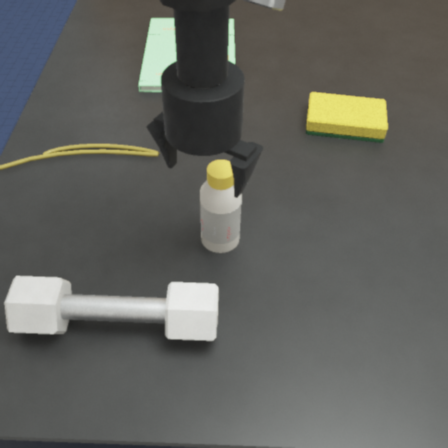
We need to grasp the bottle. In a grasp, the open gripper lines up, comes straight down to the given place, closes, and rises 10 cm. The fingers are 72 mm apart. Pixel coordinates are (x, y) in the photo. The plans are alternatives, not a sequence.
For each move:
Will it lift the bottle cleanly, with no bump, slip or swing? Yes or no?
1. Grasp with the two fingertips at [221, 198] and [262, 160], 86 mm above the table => No
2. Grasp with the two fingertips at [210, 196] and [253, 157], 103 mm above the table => No
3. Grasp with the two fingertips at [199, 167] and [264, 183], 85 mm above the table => No
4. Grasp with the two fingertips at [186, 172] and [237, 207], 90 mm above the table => No
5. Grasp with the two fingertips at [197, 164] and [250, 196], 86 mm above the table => Yes
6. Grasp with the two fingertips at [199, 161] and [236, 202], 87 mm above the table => Yes
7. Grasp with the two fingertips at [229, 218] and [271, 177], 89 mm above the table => No
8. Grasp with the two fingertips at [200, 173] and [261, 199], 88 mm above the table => Yes
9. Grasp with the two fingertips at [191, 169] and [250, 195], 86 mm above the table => Yes
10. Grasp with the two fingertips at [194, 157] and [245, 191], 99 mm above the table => Yes
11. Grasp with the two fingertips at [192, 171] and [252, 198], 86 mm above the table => Yes
